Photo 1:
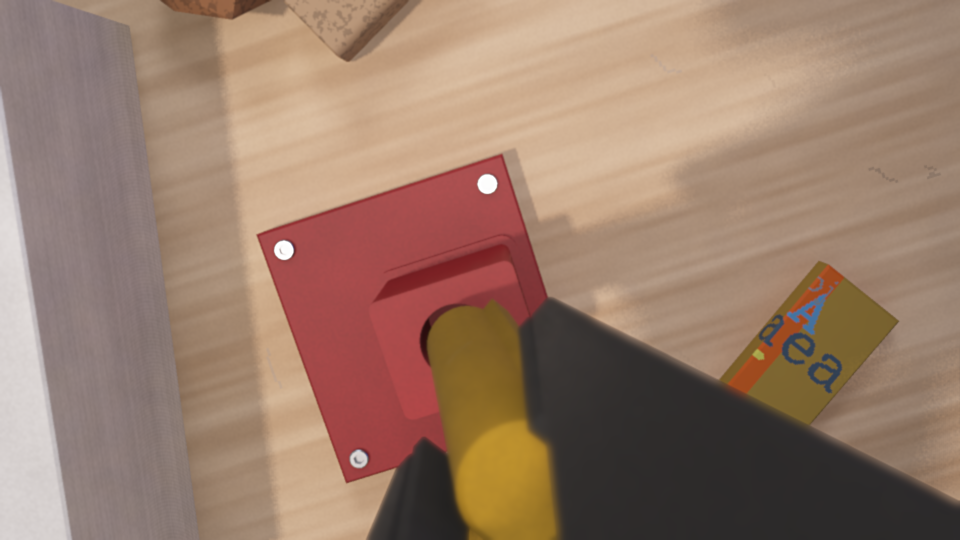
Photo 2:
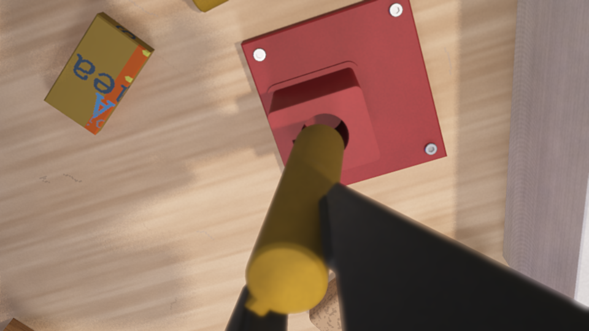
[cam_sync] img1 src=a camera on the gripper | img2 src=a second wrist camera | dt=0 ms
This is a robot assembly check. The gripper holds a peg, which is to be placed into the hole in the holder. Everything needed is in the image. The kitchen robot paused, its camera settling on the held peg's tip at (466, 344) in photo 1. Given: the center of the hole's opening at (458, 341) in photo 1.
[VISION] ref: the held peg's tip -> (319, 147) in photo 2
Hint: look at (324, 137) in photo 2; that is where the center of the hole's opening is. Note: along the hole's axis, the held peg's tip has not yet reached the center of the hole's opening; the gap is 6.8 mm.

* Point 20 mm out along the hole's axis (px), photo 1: (454, 365)
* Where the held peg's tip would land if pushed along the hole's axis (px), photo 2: (318, 139)
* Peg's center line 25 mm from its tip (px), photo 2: (311, 178)
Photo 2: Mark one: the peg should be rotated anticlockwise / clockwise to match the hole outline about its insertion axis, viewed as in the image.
clockwise
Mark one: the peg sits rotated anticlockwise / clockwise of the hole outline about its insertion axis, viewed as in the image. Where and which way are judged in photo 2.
anticlockwise
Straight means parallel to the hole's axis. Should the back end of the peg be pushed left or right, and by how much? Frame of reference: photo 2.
Right, 6°
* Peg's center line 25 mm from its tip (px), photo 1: (479, 376)
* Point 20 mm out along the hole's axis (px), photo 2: (327, 159)
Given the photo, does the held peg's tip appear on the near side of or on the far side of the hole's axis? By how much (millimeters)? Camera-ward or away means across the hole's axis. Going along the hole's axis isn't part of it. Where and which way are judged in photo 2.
0.8 mm to the far side
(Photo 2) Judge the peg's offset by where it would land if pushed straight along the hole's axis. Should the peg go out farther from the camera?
No
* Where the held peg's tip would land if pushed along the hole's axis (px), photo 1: (467, 336)
